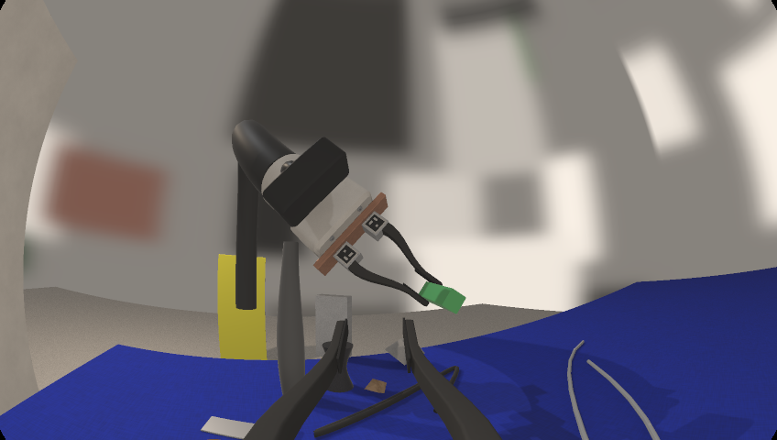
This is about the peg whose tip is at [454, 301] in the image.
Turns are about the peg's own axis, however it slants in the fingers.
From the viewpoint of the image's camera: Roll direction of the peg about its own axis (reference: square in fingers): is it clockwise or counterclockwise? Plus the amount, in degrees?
8.2° counterclockwise
